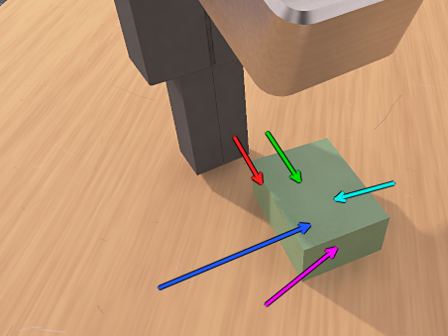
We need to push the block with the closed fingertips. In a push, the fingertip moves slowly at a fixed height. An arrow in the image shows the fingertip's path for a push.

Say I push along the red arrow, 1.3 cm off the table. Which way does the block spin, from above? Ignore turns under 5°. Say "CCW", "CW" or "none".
CCW
